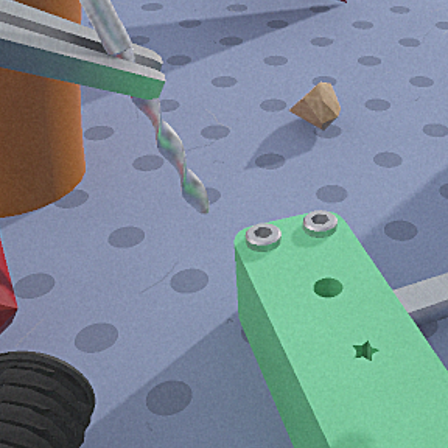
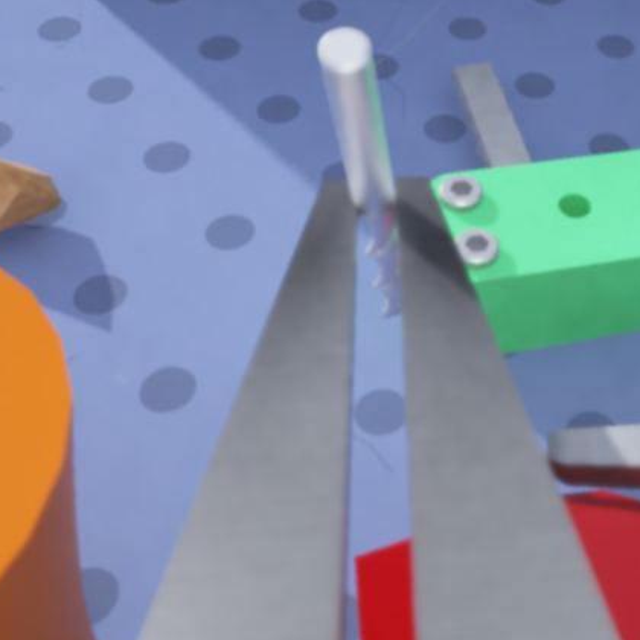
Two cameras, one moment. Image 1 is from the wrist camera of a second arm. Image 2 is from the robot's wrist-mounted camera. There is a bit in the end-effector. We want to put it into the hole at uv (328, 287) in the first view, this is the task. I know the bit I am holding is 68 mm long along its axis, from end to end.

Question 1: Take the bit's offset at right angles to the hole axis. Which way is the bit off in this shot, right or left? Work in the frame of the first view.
It's off to the left.
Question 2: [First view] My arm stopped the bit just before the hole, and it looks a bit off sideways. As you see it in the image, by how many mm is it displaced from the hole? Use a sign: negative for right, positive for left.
+23.1 mm
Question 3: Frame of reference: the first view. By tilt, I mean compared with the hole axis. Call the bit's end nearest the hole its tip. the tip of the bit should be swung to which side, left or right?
left
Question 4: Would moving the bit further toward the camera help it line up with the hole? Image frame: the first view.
Yes
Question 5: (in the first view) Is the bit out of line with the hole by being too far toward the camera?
No
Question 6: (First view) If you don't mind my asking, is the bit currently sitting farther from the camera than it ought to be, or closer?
farther
